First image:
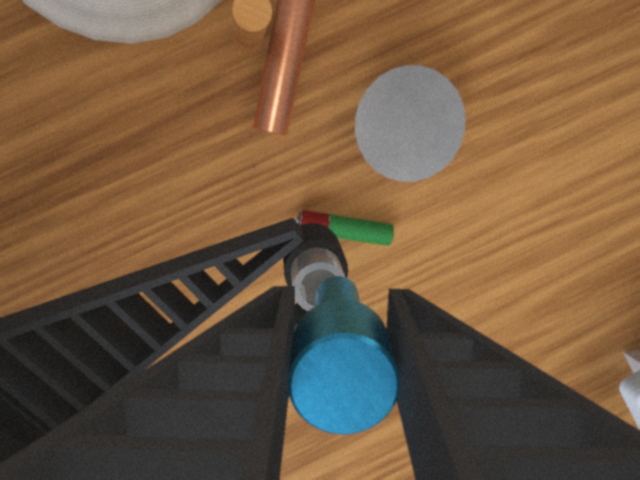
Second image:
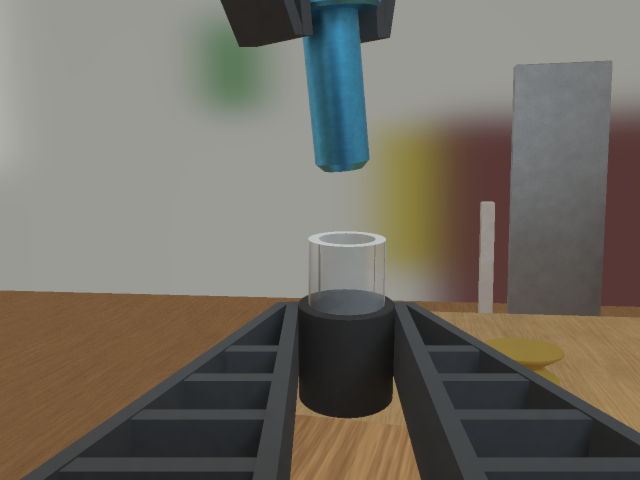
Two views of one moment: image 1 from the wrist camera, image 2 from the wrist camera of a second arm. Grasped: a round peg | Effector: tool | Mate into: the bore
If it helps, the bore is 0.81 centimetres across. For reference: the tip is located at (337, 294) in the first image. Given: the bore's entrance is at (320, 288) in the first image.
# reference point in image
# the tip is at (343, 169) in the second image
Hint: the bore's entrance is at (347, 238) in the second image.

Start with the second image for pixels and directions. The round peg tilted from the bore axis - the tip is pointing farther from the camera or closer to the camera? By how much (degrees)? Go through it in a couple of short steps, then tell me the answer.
If it were straight, the round peg would be seen about 86° from end-on
It's seen about 83° from end-on
Its rear end leans 86 - 83 = 3° closer to the camera, so its tip points farther from the camera
So: 3° farther

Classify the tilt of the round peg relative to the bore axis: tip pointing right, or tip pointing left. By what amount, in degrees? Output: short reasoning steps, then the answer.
Tip at (343, 169)
20 mm back along its center line: (329, 22)
If it were straight, that would be at (344, 22)
The difference has a component of 14.4 px left
At about 7.35 px/mm, that's 14.4 / 7.35 = 2.0 mm
Its rear end leans asin(2.0 / 20) = 6° that way, so its tip points right
So: 6° right

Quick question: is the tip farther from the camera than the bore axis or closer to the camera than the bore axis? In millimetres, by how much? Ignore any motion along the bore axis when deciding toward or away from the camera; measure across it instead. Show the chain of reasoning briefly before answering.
The second image: tip at (343, 169), bore at (347, 238)
The first image: tip at (337, 294), bore at (320, 288)
Let g be the gap along the axis, d the offset away from the second image's camera, and s the offset to the right in the second image
s ≈ -0.7 mm
In the second image it looks 10.0 mm out along the axis: 0.98 g + 0.2 d = 10.0
In the first image it looks 2.8 mm across the axis (right is positive): 0.91 d + 0.42 s = 2.8
Solving: g = 9.5 mm, d = 3.4 mm
So: 3.4 mm farther

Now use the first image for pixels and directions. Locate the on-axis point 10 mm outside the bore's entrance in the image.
(324, 308)

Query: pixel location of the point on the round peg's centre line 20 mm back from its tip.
(340, 339)

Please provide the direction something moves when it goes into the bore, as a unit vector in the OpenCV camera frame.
[-0.09, -0.30, 0.95]

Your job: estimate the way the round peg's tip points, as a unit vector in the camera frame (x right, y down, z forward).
[0.00, -0.25, 0.97]

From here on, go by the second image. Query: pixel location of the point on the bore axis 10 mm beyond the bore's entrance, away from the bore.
(347, 167)

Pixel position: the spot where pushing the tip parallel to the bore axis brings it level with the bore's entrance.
(342, 234)

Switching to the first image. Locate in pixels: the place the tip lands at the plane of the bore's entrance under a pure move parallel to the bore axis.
(331, 276)

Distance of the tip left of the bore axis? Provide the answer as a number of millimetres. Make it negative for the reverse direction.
-2.9

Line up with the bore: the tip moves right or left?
Left
